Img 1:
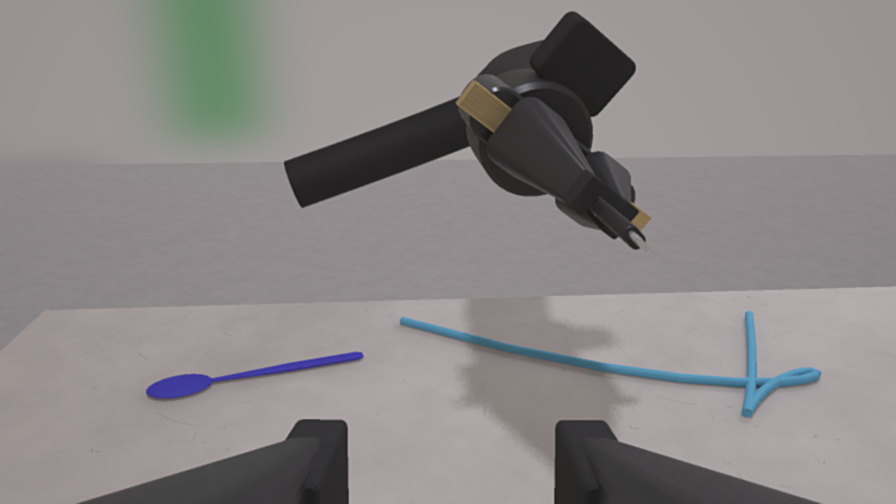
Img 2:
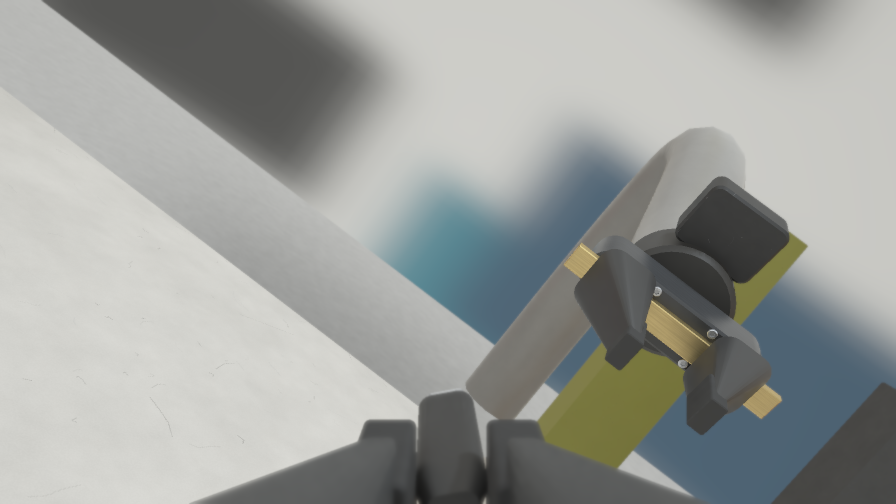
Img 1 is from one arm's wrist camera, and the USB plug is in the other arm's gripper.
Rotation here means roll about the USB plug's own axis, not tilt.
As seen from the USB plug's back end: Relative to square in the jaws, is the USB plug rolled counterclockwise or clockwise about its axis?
Counterclockwise
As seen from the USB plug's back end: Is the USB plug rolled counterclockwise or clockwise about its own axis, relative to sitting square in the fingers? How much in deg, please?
Counterclockwise, 10 degrees
